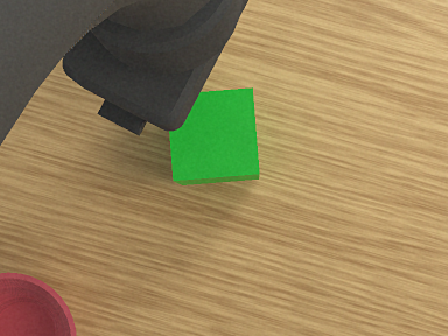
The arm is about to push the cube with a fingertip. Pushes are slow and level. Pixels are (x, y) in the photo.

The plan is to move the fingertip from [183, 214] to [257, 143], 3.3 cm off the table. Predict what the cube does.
It slides, and turns counterclockwise by about 30° (seen from above).
